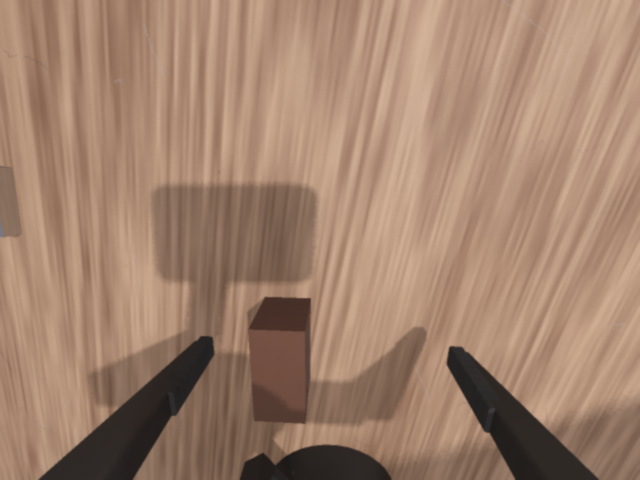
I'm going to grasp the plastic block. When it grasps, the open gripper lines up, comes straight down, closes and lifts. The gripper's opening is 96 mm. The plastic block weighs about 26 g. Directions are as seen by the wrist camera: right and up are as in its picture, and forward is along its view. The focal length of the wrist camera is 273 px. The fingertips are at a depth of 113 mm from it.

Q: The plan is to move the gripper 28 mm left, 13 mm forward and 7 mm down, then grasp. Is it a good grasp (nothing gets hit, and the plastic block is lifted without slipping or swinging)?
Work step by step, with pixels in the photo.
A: Open fingertips: (165, 349) and (371, 358)
Their height above the table: 15 mm
Way in: clear.
The fingers overlap it by 13 mm from their tips.
Width at the pads: 22 mm
Once gripped, the pads press on it head-on.
Weight: about 26 g
Center of mass: (283, 356), 2 mm horizontally from the middle of where it's gripped
The pads can hold that.
Answer: Yes.

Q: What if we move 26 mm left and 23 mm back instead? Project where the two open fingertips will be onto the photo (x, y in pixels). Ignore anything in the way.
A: (108, 371) and (398, 385)
